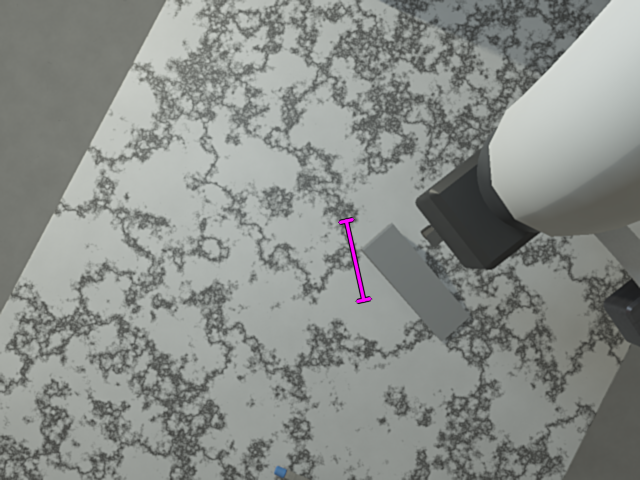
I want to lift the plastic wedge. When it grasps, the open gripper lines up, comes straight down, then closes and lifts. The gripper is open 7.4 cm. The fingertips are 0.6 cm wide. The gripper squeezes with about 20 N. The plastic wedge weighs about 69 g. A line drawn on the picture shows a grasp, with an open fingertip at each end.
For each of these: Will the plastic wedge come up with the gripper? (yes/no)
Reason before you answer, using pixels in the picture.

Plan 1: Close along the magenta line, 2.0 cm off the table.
Open fingertips: [346, 220] and [363, 300]
Way in: clear.
Between the pads: nothing. They close 0.5 cm to the side of it.
Answer: no
